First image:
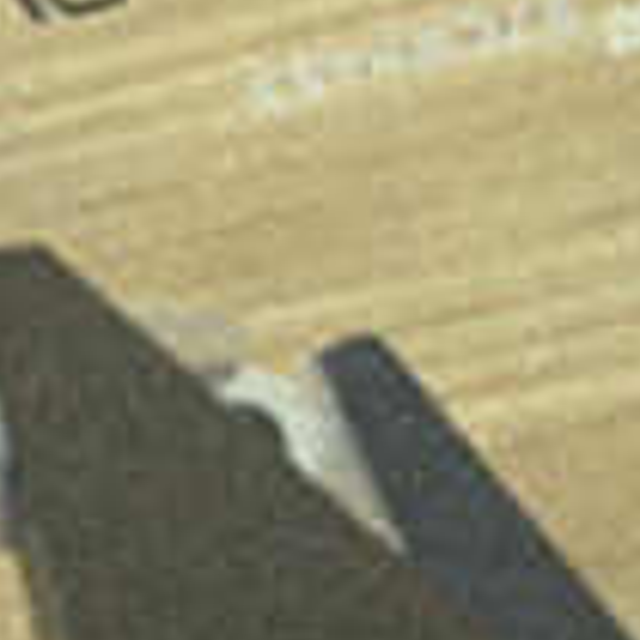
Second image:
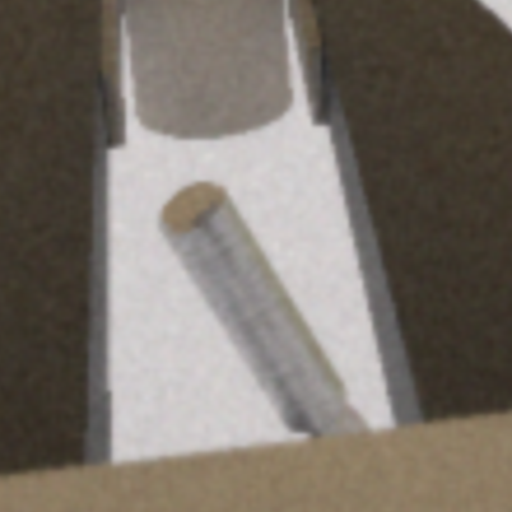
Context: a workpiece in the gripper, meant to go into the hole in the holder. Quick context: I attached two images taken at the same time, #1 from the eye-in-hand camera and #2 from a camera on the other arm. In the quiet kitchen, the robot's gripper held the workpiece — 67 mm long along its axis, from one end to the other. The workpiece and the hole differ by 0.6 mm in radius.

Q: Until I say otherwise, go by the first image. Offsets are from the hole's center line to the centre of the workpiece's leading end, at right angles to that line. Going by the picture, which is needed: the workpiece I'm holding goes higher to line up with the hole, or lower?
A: lower

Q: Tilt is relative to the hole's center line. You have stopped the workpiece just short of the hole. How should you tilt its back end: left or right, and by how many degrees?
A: Right, 24°

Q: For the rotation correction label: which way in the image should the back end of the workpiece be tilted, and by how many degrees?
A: Right, 24°
